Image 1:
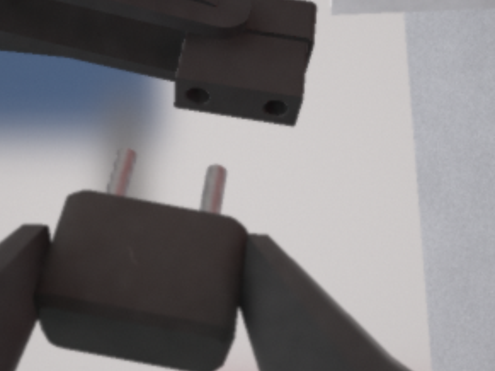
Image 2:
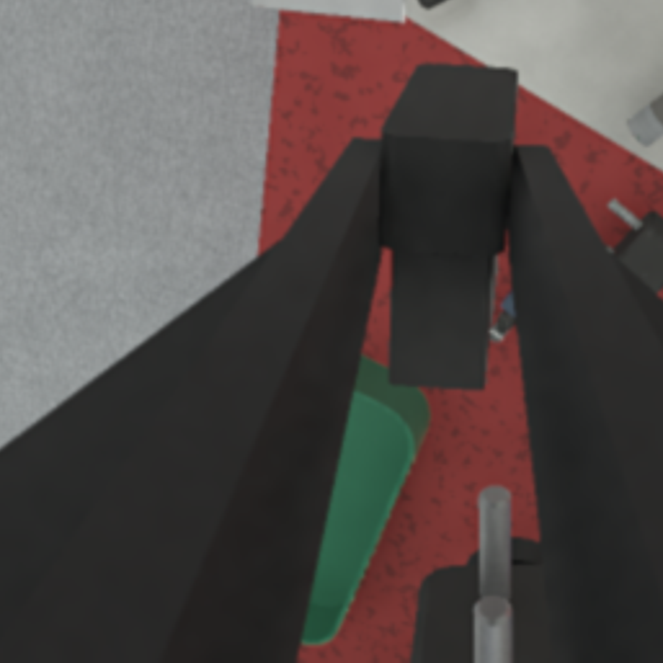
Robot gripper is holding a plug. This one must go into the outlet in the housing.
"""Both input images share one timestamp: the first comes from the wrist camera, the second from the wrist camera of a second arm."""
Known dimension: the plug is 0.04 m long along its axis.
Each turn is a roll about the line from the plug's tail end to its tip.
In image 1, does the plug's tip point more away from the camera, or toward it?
Away
